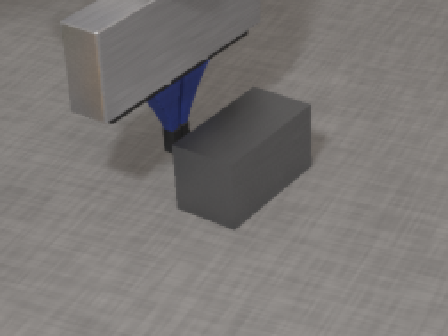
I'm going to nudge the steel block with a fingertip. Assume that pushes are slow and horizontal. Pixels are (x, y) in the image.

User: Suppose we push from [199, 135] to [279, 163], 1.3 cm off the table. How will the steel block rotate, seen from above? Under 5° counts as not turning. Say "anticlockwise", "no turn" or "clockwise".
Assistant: clockwise
